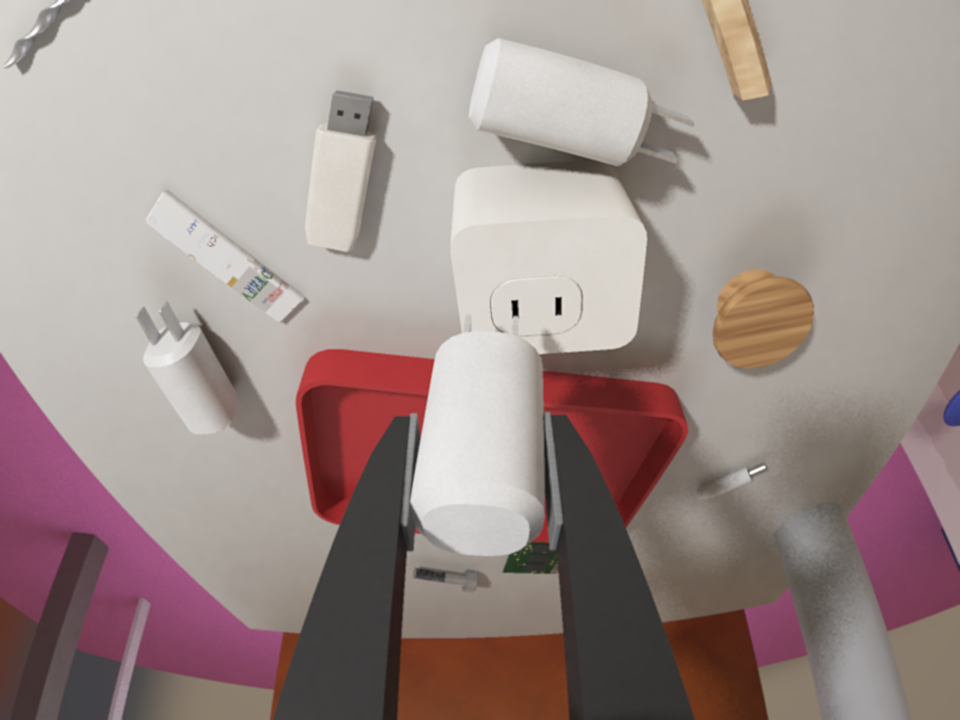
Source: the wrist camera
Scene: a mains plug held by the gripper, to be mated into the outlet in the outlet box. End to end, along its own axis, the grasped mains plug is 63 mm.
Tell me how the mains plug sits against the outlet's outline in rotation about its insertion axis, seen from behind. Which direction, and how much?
Clockwise, 5 degrees

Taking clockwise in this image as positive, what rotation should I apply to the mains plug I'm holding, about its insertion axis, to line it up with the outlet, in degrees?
-5°

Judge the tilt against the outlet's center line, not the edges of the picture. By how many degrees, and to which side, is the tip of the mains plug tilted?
4° to the right

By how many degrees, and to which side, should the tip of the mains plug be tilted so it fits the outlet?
4° to the left

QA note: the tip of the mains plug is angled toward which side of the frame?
Right

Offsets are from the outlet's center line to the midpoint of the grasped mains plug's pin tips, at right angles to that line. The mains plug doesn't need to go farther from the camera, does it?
Yes, it does.

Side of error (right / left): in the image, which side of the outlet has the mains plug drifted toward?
Left

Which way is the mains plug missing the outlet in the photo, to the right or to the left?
It's missing it to the left.
